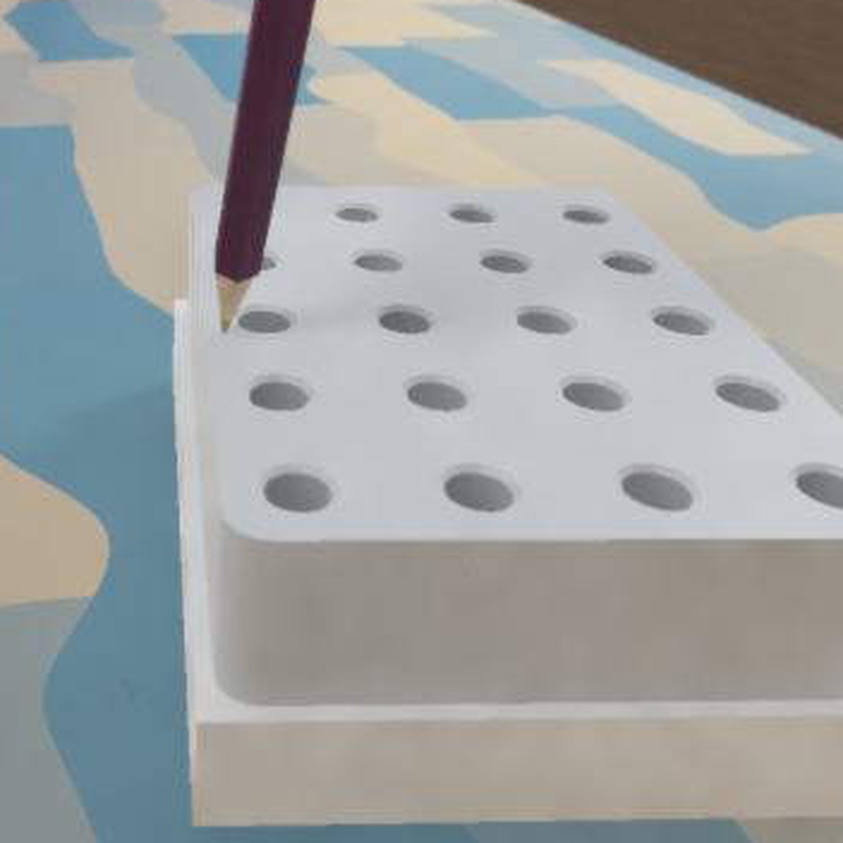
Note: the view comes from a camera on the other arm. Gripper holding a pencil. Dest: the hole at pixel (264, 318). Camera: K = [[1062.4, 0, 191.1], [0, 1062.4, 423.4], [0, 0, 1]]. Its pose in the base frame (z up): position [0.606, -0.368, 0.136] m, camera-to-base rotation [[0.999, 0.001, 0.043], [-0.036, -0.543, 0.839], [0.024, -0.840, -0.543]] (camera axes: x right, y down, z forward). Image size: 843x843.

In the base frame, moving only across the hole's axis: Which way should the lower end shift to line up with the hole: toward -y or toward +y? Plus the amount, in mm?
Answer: +y, 5.6 mm
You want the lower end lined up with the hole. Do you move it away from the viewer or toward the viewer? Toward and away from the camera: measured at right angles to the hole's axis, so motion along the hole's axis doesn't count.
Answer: away
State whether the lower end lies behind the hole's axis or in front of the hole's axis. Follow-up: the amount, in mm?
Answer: in front, 6.3 mm
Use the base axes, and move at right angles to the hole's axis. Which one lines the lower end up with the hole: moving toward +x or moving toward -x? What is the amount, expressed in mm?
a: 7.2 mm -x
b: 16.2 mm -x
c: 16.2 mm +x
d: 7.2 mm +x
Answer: d
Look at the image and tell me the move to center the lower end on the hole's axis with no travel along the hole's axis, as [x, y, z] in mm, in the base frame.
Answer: [7.2, 5.6, 0.0]
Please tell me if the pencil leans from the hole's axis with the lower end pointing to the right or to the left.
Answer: left
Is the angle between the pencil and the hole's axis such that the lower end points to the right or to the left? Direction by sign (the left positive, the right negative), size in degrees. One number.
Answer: +6
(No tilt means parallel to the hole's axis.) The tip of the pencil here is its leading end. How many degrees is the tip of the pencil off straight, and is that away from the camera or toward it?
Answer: 18°, away from the camera
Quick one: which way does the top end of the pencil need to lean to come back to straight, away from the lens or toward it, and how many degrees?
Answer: Away from the lens, 18°
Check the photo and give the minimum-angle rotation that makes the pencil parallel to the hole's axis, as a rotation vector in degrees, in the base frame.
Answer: [-19, -4, 0]
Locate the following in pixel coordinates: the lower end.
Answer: (224, 331)
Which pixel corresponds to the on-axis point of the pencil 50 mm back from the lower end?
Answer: (272, 68)
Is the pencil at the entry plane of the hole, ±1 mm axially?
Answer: yes
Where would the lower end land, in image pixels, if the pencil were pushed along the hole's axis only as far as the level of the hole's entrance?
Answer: (224, 333)
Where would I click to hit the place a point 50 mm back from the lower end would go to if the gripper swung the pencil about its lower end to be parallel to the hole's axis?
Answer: (238, 18)
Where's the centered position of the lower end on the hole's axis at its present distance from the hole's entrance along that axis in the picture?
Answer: (264, 316)
